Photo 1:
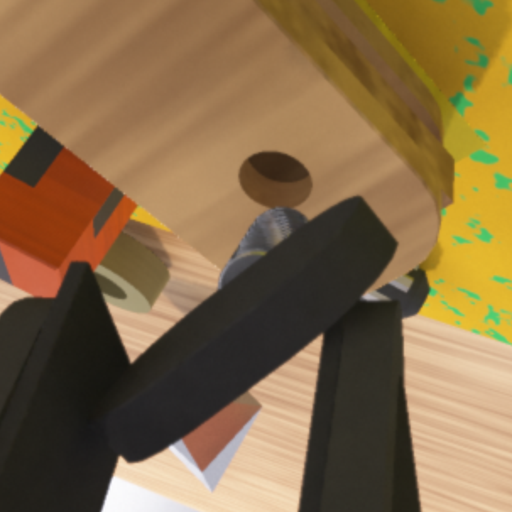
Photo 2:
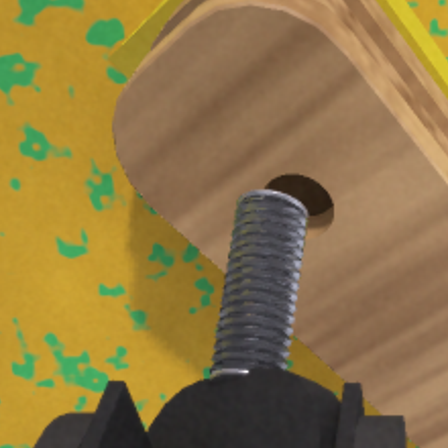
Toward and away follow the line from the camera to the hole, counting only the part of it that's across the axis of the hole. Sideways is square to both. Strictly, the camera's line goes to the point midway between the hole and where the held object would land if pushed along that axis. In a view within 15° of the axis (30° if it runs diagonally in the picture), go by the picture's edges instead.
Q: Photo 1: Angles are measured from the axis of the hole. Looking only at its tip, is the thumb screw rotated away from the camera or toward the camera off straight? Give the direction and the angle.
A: Away from the camera, 28°

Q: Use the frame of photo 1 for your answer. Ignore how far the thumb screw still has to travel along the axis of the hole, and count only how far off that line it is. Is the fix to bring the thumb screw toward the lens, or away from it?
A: Toward the lens, 3.9 mm.

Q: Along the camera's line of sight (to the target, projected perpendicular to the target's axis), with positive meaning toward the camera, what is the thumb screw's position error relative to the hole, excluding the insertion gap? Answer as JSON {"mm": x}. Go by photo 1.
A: {"mm": -3.9}

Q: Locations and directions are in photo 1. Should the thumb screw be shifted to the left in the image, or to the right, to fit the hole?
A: It should be shifted to the left.

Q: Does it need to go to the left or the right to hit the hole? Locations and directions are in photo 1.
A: left

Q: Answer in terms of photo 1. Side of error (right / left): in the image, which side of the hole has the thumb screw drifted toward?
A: Right
